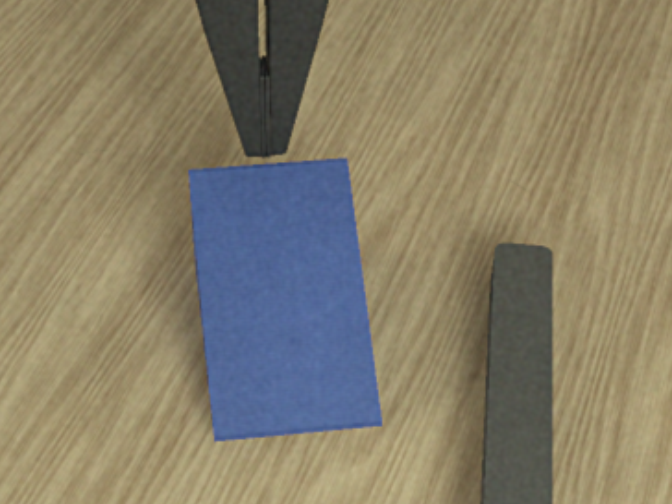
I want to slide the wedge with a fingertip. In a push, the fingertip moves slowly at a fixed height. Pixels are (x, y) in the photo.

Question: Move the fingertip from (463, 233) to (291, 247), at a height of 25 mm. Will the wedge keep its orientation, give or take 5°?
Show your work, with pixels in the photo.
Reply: In the photo, it goes mostly left.
The center of mass is at (278, 284). Projected to the push's height, it's at (278, 265).
The push's line passes above the center of mass.
Pushing left, above the center of mass, turns it counterclockwise.
Answer: No
